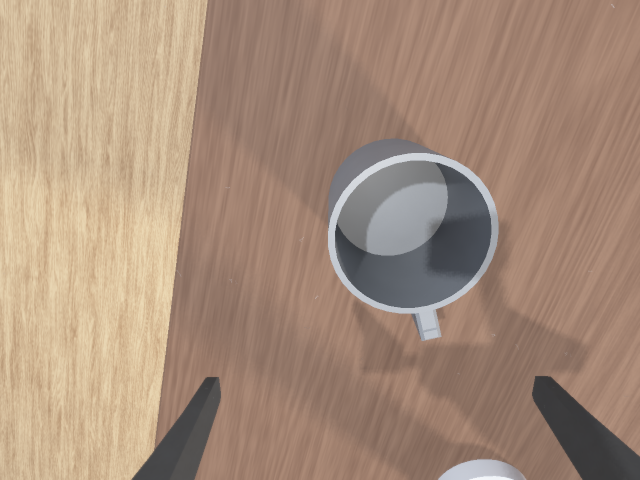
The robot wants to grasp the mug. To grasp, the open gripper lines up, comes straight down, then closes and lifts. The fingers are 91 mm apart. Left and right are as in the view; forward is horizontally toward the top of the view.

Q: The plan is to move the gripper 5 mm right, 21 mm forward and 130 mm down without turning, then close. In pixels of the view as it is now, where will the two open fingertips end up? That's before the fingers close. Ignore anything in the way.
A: [283, 208] and [439, 205]

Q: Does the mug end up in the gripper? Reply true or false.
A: true

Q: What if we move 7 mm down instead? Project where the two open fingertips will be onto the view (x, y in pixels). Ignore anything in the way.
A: [225, 371] and [522, 370]

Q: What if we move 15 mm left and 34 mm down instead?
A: [204, 323] and [447, 322]

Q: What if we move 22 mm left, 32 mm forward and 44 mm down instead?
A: [187, 234] and [430, 231]

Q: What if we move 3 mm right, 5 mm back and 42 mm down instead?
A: [256, 325] and [487, 323]

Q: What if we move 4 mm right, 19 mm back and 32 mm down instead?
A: [256, 371] and [495, 370]

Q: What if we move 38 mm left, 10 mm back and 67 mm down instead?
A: [179, 305] and [375, 303]
